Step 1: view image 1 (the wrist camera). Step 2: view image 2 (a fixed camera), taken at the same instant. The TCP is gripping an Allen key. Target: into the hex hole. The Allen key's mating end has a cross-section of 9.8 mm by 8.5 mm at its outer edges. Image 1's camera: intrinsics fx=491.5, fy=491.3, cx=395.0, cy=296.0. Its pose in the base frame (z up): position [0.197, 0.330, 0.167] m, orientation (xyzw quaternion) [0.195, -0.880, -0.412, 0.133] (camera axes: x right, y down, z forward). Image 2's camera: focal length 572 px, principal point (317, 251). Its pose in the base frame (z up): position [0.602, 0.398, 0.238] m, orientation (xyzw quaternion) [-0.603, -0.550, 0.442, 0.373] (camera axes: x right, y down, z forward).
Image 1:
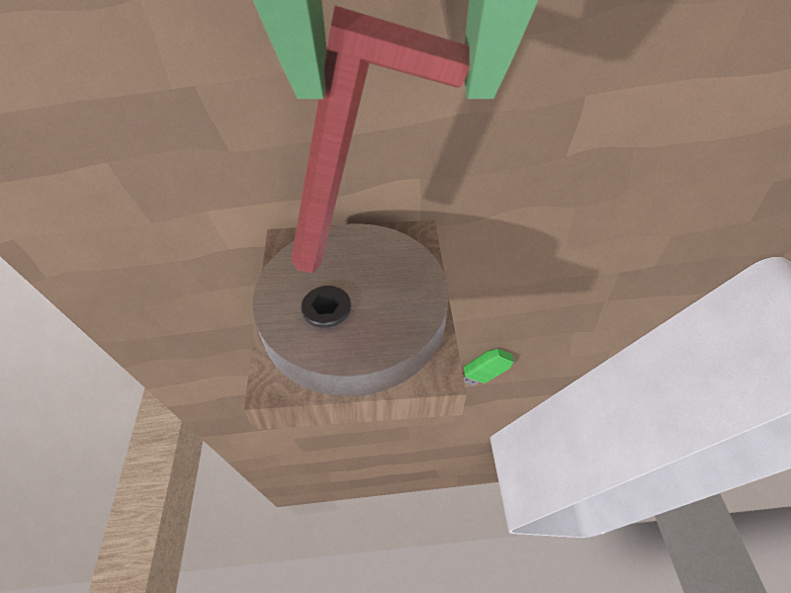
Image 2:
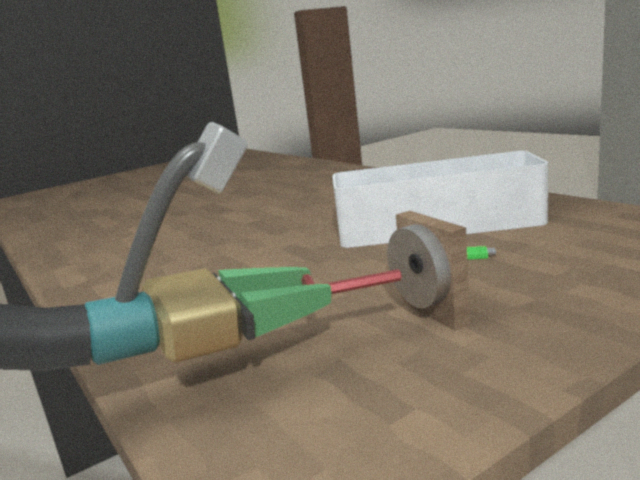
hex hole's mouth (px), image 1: (325, 303)
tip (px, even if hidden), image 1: (305, 263)
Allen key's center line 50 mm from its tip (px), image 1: (332, 132)
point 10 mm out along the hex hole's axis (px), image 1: (322, 285)
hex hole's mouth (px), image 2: (414, 264)
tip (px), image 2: (400, 274)
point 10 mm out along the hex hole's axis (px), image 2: (404, 267)
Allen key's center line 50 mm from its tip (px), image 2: (341, 286)
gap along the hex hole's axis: 18 mm
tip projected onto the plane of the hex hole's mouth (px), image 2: (417, 268)
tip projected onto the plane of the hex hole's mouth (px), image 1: (313, 297)

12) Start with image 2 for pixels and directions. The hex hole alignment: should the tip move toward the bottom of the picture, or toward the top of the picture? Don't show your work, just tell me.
up

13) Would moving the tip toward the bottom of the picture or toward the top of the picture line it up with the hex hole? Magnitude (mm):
up, 5 mm

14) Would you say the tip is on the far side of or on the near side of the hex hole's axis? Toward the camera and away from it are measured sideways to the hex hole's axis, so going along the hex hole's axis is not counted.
near side

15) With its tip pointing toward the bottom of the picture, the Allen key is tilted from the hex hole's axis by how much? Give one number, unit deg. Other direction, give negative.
7

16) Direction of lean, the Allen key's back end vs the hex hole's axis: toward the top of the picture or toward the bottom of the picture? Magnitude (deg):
up, 7°

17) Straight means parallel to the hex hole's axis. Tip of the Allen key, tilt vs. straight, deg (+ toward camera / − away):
15°

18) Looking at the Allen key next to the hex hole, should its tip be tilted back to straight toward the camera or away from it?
Its tip should be tilted back away from the camera.

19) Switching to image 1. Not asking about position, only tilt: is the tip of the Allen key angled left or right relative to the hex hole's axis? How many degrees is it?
left, 16°
